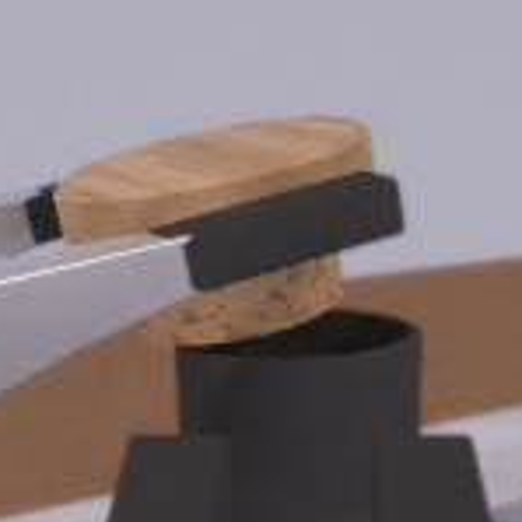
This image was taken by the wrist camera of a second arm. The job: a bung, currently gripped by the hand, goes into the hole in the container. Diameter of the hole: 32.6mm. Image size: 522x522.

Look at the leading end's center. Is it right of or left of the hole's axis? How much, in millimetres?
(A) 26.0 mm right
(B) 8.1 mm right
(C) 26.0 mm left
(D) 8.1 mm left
D
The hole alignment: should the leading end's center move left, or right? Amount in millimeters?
Right, 8.1 mm
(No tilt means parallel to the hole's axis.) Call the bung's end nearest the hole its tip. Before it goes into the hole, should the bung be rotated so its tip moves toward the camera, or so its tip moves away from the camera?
It should be rotated so its tip moves toward the camera.
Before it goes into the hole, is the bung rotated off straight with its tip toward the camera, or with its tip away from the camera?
It's rotated with its tip away from the camera.
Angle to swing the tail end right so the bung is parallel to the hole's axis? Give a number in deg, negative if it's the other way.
10
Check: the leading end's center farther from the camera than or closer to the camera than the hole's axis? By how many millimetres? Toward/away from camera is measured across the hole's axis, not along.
Hard to tell from this view: probably between 6.0 mm closer and 4.0 mm farther. A closer look or another angle would help.
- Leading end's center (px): (241, 309)
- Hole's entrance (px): (298, 331)
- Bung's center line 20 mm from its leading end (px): (213, 173)
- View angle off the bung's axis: 74°
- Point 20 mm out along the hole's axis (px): (295, 194)
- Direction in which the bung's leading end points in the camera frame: [0.17, 0.90, 0.41]
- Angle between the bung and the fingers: 90°
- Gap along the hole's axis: 4.1 mm
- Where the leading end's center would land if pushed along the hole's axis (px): (241, 337)
